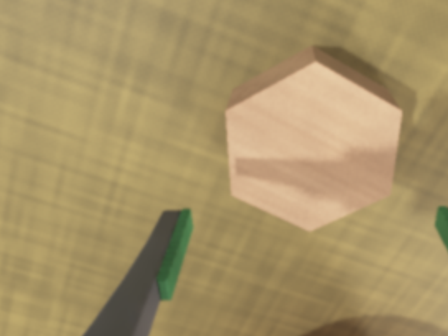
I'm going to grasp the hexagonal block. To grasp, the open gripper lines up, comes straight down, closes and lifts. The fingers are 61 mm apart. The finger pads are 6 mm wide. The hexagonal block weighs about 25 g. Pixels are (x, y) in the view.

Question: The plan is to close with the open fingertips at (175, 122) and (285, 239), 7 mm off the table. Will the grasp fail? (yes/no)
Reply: yes
